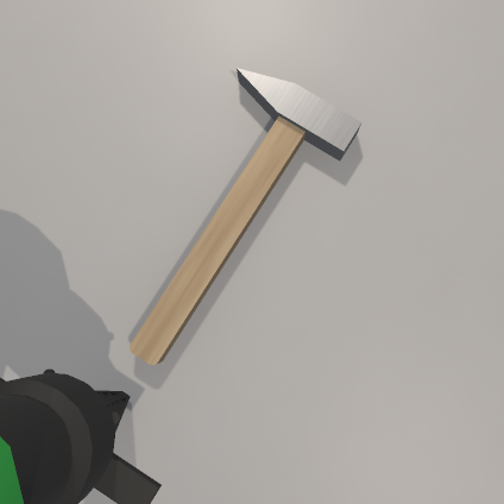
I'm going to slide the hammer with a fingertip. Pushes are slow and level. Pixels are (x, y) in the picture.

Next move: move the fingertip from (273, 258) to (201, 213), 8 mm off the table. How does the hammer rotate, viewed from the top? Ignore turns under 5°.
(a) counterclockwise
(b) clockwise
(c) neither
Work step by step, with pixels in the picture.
In the picture, it goes mostly left.
The center of mass is at (295, 129).
The push's line passes below the center of mass.
Pushing left, below the center of mass, turns it clockwise.
Answer: b
